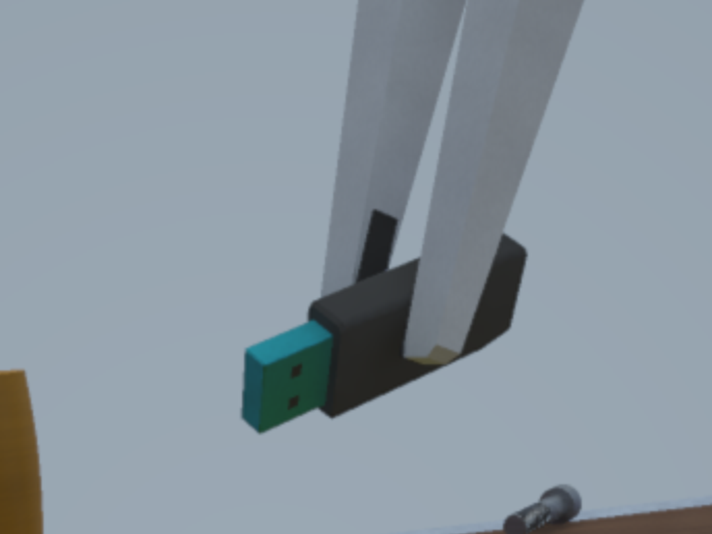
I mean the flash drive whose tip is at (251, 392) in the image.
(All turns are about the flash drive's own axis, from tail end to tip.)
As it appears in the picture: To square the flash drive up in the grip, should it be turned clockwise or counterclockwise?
counterclockwise
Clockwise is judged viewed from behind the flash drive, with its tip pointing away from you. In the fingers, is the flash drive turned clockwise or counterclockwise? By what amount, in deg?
counterclockwise, 32 degrees
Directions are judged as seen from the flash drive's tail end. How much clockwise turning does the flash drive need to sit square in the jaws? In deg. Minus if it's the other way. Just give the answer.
32
